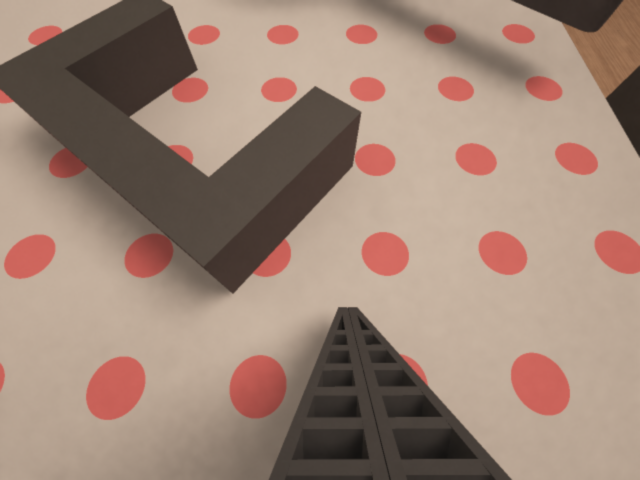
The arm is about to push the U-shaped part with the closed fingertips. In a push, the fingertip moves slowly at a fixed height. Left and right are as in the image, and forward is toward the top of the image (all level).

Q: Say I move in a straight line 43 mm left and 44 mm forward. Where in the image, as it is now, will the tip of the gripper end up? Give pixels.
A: (240, 216)

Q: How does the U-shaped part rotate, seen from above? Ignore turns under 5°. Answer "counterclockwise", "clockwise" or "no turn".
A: no turn

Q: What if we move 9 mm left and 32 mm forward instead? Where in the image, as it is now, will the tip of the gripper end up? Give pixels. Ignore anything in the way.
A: (321, 243)

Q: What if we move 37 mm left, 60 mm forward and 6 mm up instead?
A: (255, 177)

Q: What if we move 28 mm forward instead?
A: (344, 252)
